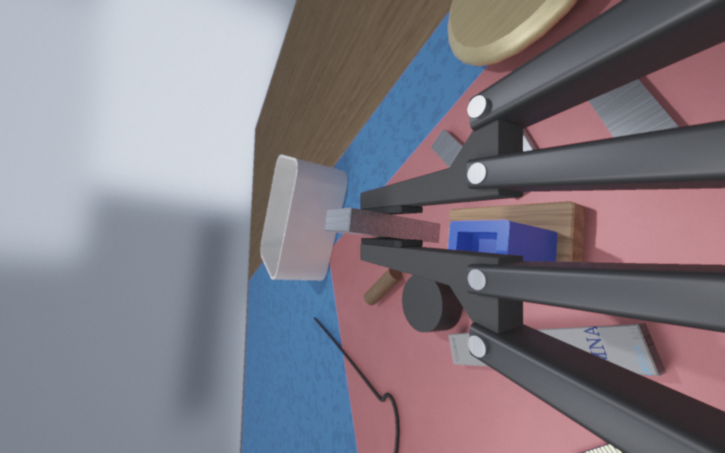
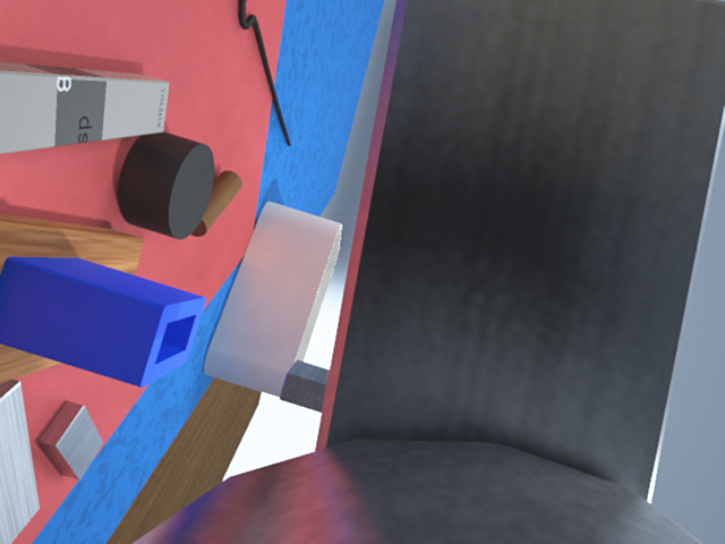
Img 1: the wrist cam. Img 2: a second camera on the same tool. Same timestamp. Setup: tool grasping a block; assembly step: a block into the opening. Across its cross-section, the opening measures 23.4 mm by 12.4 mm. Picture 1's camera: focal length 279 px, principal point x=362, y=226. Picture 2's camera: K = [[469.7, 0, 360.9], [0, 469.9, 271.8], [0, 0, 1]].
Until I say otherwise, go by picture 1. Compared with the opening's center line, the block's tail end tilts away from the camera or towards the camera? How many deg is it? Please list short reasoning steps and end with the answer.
If it were straight, the block would be seen about 47° from end-on
It's seen about 46° from end-on
Its tail end leans 47 - 46 = 1° towards the camera, so its leading end points away from the camera
Answer: 1° towards
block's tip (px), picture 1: x=423, y=233
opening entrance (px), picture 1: x=475, y=243
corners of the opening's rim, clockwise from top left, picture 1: x=457, y=231, x=497, y=232, x=495, y=258, x=455, y=254
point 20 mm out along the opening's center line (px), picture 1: x=447, y=240
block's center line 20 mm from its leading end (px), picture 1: x=387, y=227
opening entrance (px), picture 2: x=177, y=337
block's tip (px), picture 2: x=288, y=378
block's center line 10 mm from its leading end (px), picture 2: x=319, y=387
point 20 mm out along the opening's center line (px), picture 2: x=239, y=356
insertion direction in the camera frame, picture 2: [-0.96, -0.30, 0.00]
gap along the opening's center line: 36.4 mm
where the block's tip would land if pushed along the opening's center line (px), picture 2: x=174, y=343
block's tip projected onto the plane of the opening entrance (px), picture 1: x=476, y=240
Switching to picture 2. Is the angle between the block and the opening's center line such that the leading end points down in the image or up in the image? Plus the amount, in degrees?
0°
